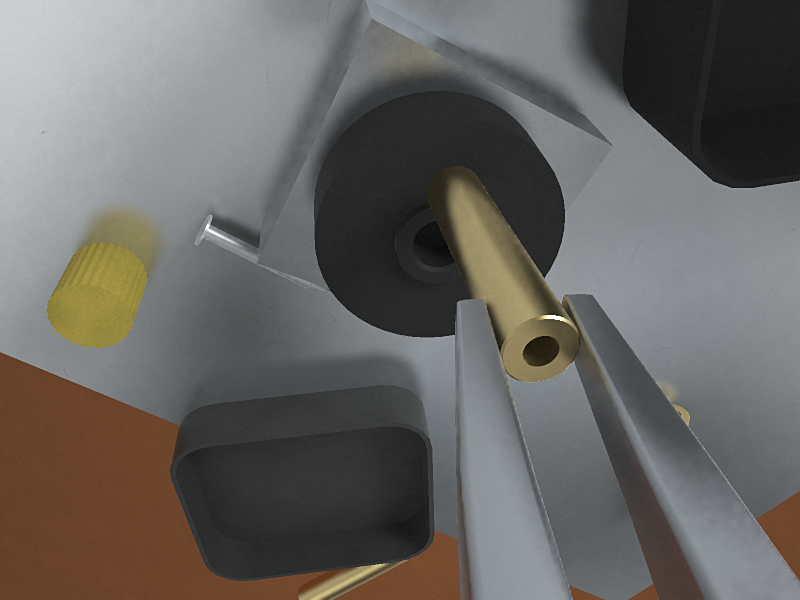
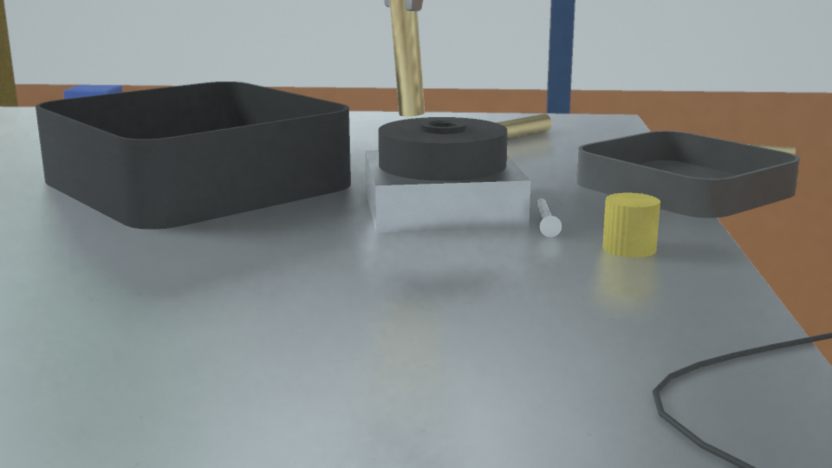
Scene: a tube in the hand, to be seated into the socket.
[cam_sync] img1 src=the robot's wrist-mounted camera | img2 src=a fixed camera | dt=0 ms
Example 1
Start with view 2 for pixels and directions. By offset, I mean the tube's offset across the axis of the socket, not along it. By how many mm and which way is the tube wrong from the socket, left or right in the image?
19.9 mm left
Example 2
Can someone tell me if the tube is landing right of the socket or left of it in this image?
It's landing left of it.
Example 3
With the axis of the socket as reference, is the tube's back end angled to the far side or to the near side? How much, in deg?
0°
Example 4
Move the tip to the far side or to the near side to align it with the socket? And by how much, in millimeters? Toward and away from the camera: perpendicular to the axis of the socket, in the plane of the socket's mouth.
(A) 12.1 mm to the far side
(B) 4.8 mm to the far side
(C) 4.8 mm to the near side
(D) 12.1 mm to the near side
A
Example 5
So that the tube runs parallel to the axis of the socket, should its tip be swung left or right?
left
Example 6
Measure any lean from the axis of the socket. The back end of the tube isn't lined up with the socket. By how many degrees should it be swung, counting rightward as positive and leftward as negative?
+4°
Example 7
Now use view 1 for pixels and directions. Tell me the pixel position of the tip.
(454, 192)
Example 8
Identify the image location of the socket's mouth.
(441, 246)
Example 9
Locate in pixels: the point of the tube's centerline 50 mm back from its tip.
(501, 279)
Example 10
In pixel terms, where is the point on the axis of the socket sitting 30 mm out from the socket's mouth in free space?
(458, 300)
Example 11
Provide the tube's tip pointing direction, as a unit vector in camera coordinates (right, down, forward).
[-0.15, -0.54, 0.83]
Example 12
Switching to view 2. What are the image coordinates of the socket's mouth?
(443, 123)
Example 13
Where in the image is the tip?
(411, 113)
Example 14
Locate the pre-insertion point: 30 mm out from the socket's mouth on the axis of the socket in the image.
(444, 76)
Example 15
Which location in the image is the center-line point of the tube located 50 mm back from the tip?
(405, 31)
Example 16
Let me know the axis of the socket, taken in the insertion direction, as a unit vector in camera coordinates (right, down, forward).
[0.00, 0.95, 0.31]
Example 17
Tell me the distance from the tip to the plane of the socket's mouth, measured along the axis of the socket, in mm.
8.5 mm
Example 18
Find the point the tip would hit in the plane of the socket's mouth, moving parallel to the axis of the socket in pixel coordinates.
(411, 127)
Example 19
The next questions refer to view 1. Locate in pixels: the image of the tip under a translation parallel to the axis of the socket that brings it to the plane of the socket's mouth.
(449, 179)
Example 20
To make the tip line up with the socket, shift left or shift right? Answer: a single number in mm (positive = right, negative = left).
-9.1
